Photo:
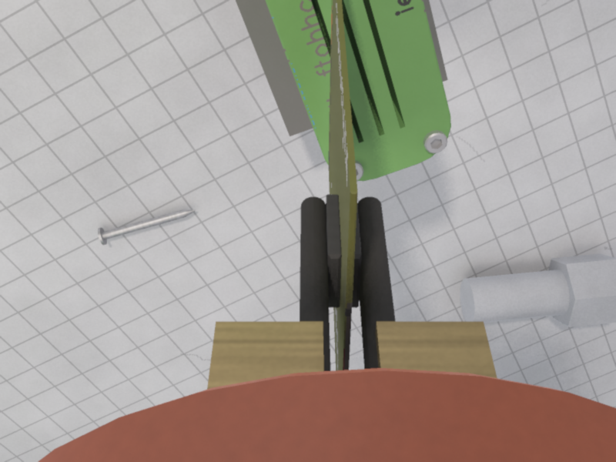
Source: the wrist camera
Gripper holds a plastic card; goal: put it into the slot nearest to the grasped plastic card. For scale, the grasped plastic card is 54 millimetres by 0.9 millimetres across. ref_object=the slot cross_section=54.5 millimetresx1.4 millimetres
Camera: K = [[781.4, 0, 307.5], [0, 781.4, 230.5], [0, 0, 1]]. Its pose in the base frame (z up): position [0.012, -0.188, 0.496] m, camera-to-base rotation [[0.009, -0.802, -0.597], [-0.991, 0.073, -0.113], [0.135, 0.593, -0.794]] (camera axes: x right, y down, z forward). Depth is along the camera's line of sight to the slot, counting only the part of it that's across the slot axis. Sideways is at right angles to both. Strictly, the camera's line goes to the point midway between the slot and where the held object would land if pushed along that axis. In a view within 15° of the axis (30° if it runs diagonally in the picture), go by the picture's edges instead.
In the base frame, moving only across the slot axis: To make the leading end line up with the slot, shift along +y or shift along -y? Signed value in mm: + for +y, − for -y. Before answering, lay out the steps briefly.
Move right ≈ 0.9 mm, along [0.36, -0.93, 0.00]
Move to the far side ≈ -1.3 mm, along [-0.93, -0.36, 0.00]
y: 0.9 × -0.93 + -1.3 × -0.36 = -0.4 mm
Answer: -0.4
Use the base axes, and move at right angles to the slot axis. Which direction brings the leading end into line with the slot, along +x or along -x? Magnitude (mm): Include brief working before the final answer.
Move right ≈ 0.9 mm, along [0.36, -0.93, 0.00]
Move to the far side ≈ -1.3 mm, along [-0.93, -0.36, 0.00]
x: 0.9 × 0.36 + -1.3 × -0.93 = 1.5 mm
Answer: 1.5 mm +x
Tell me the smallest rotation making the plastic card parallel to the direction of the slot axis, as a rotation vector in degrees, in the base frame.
[8, 2, 0]
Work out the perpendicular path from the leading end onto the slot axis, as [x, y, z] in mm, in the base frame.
[1.6, -0.3, 0.0]
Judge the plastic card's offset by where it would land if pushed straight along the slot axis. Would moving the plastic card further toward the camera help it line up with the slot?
Yes
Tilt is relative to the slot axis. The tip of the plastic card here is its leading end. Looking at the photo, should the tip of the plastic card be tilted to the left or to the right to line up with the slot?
To the left.
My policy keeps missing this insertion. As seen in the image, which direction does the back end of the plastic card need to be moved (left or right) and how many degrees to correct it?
Right, 8 degrees
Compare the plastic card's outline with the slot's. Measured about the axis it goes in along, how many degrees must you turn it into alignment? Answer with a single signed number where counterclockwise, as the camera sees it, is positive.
+18 degrees
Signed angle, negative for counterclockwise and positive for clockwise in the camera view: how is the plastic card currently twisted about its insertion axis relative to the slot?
18°
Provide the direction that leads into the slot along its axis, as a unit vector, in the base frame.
[0.00, 0.00, -1.00]
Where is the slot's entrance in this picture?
(329, 47)
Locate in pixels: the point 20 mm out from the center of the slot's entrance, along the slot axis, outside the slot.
(344, 86)
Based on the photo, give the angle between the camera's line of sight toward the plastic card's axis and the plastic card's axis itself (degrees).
27
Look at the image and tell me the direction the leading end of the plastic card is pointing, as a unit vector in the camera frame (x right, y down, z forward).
[0.00, -0.63, 0.78]
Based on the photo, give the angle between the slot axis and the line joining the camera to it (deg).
25
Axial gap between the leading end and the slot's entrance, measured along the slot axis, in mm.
5.7 mm
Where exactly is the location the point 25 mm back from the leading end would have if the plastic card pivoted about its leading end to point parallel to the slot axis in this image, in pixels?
(352, 116)
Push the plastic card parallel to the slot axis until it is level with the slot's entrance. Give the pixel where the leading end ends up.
(328, 53)
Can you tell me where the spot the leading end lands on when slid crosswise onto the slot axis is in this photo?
(333, 57)
